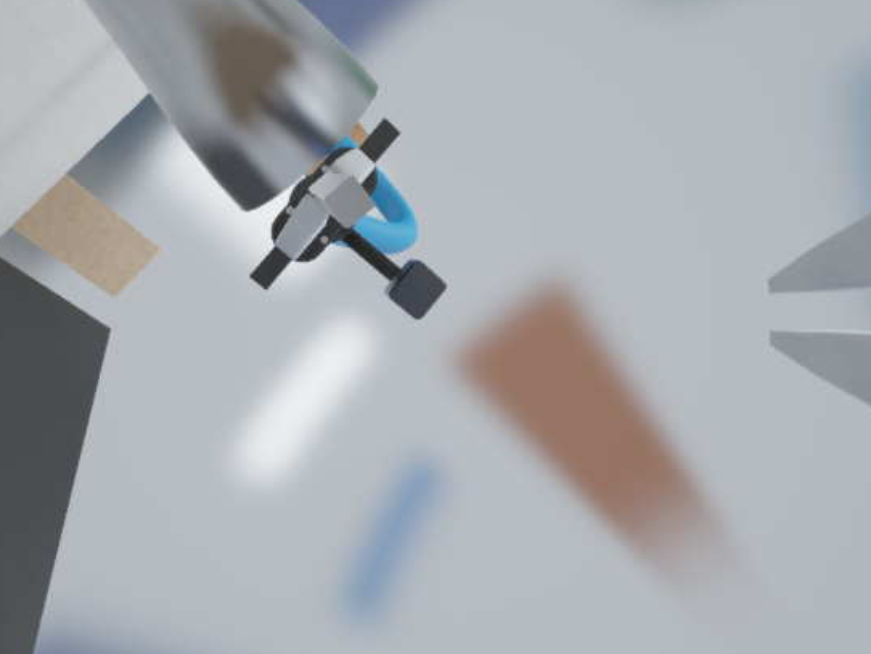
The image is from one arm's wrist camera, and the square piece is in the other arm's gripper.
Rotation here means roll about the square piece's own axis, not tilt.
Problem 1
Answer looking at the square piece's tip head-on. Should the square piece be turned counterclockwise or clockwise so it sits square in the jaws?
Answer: counterclockwise

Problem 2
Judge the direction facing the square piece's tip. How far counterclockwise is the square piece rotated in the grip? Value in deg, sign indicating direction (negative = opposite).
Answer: -9

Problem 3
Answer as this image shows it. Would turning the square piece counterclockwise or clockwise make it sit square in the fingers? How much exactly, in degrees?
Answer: counterclockwise, 9°
